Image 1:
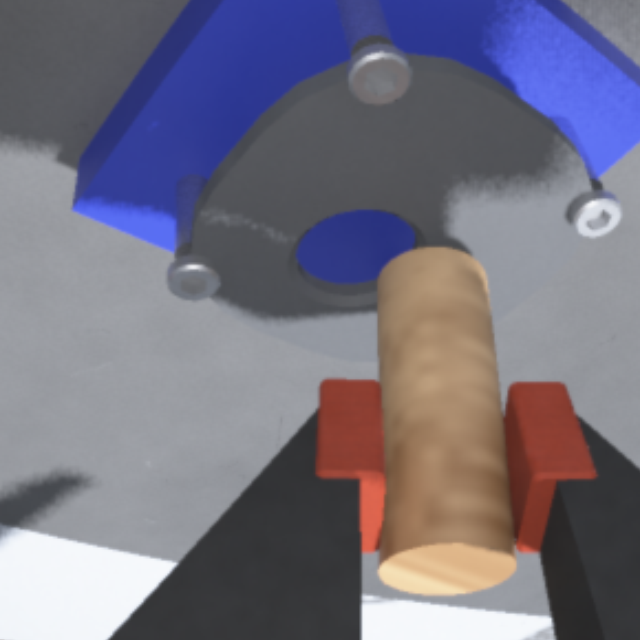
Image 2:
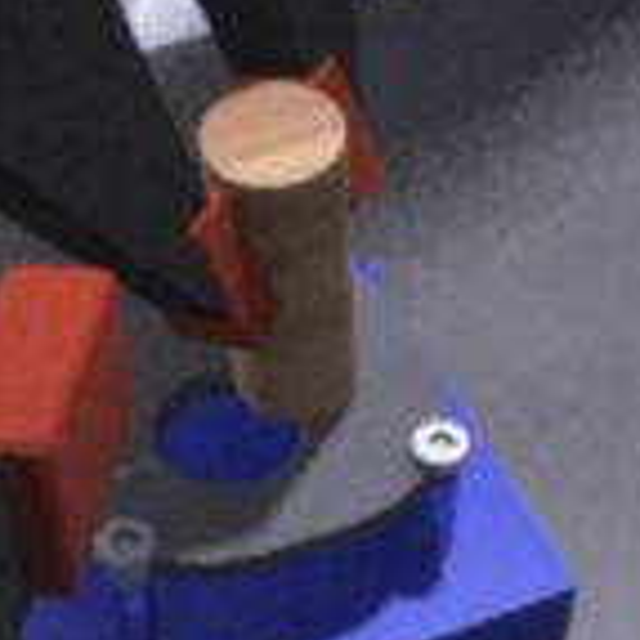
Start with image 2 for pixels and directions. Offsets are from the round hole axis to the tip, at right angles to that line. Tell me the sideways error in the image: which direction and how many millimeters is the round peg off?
Right, 8 mm
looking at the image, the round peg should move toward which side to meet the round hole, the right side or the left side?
the left side
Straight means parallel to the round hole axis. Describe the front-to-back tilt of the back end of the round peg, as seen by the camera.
Leaning toward the camera
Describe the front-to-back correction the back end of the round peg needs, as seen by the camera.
Leaning away from the camera
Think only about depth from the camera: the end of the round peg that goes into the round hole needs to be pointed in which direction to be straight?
Toward the camera
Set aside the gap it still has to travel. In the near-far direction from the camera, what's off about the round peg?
It's too far from the camera.
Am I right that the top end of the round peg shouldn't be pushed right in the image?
No
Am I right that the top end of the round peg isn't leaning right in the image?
Yes
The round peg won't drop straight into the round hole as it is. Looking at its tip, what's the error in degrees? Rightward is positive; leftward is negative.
+4°
